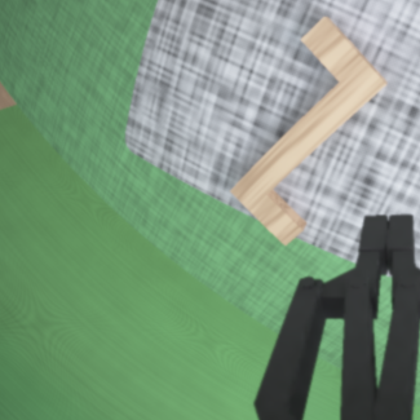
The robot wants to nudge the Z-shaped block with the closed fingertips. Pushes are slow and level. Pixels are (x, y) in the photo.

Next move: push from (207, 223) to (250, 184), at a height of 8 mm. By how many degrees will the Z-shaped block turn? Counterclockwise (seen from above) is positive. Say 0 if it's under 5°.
0
